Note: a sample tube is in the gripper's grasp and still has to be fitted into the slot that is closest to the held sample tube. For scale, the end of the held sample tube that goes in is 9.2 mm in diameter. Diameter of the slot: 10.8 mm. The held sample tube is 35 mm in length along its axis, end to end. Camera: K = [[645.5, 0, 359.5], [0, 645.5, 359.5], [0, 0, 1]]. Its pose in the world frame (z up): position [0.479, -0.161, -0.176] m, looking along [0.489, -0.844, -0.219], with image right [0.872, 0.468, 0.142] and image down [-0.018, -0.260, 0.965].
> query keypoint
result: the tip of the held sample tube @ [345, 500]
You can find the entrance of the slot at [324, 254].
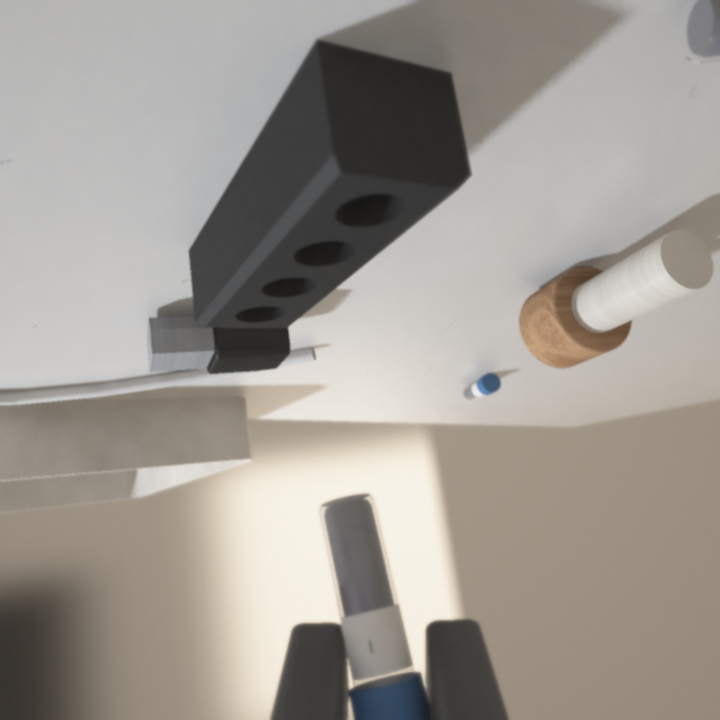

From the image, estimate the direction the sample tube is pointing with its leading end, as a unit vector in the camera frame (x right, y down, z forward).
[-0.22, -0.91, 0.34]
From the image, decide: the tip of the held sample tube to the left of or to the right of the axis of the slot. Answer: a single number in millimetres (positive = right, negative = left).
-2
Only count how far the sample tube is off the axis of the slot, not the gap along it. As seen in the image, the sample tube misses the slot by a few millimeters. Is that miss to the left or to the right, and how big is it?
To the left, 2 mm
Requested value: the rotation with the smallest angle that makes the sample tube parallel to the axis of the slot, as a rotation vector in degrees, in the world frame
[9, -1, 0]
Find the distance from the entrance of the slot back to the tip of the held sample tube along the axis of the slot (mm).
41 mm
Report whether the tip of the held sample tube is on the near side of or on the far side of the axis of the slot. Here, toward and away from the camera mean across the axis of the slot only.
far side
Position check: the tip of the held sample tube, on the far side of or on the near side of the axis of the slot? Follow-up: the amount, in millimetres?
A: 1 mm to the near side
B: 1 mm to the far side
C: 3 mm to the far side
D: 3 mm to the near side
C
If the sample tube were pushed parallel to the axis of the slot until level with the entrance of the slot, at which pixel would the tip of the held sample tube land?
[313, 262]
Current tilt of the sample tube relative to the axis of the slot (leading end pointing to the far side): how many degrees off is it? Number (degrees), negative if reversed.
8
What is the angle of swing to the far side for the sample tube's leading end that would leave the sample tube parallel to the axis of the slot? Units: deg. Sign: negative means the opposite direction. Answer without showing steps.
-8
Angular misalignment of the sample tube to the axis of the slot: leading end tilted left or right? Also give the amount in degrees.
left, 5°
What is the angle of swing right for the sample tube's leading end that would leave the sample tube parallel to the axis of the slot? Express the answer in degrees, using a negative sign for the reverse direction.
5
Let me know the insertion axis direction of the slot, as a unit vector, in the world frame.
[0.00, 0.00, -1.00]
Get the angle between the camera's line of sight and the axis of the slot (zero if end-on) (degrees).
68°
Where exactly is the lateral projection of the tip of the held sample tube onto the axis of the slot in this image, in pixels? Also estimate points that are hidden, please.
[358, 497]
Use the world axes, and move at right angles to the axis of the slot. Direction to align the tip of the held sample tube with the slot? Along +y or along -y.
+y
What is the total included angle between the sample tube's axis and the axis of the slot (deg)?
9°
